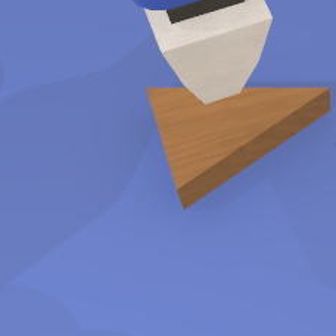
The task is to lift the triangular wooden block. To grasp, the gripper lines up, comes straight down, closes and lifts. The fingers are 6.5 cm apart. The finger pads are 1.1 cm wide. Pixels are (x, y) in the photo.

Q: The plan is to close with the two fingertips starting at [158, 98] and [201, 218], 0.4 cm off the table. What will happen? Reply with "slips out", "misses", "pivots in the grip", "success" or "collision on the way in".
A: success
